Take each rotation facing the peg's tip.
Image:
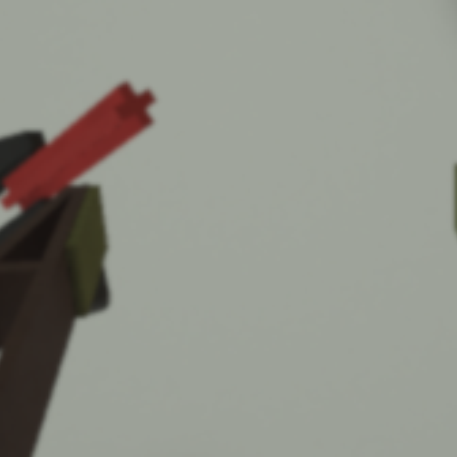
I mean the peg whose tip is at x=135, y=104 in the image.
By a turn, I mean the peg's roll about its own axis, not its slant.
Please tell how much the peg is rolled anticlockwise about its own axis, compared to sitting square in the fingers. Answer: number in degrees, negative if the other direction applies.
24
